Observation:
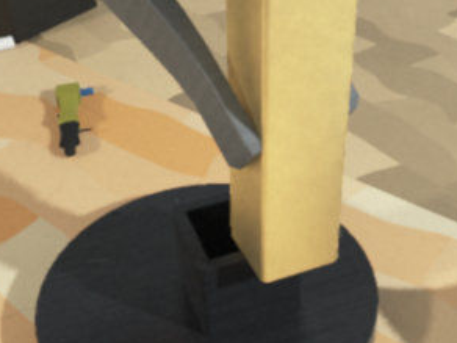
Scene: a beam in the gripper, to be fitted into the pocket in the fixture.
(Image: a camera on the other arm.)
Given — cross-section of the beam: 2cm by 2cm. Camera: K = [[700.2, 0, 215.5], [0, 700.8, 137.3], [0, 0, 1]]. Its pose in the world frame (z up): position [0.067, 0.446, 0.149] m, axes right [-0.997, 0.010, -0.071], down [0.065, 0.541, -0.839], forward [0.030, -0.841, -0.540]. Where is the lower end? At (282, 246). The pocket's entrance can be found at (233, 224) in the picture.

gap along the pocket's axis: 0.6 mm
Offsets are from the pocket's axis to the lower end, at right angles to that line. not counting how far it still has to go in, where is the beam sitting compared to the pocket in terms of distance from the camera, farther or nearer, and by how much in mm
nearer, 9.7 mm
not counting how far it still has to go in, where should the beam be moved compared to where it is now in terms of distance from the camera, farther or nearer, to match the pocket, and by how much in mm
farther, 9.7 mm
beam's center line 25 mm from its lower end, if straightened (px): (280, 162)
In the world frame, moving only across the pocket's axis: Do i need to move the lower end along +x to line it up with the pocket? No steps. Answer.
yes
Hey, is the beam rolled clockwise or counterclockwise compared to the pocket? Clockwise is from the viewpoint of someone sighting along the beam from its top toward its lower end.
counterclockwise
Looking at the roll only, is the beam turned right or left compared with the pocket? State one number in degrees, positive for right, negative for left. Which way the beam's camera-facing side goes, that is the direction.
3
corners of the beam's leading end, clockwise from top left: (229, 232), (300, 212), (339, 260), (263, 283)
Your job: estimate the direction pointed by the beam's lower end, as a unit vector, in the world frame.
[0.04, 0.02, -1.00]
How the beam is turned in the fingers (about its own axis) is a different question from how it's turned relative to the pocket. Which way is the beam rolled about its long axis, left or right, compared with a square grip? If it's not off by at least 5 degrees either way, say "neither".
left
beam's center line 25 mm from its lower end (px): (284, 161)
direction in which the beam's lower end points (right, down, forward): [0.03, 0.85, 0.53]
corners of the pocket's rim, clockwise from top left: (184, 211), (256, 192), (286, 238), (208, 260)
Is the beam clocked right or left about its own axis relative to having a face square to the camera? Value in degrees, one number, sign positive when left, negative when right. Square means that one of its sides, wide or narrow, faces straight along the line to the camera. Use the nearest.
-27
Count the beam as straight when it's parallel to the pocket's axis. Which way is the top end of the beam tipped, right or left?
It's tipped right.
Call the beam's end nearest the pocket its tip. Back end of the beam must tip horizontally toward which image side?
Left
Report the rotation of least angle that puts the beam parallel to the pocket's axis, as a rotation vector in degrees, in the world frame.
[-1, 2, 0]
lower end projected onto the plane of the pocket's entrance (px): (282, 247)
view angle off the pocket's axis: 50 degrees
